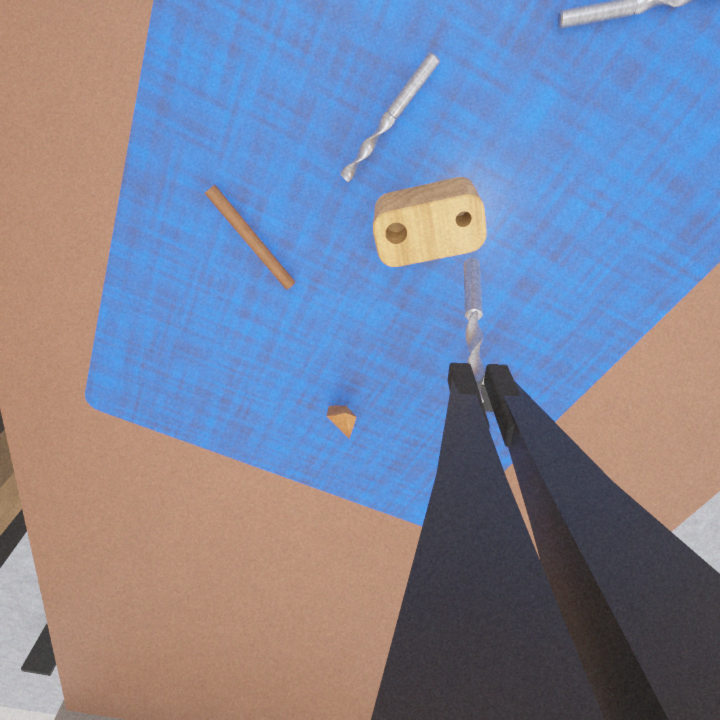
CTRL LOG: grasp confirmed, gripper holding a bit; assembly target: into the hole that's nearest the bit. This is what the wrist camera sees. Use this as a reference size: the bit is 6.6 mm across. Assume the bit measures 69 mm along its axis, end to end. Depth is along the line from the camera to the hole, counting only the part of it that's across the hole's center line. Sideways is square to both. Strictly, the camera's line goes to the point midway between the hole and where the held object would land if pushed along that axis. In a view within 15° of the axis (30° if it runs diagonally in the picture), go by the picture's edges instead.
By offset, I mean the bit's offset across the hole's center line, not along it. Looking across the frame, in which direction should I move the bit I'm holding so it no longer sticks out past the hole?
To the right.

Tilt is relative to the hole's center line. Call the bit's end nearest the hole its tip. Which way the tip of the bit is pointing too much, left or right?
It points too much to the right.

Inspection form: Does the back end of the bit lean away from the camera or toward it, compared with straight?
The back end leans 14° away from the camera.

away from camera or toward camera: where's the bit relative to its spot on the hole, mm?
away from camera, 3.4 mm
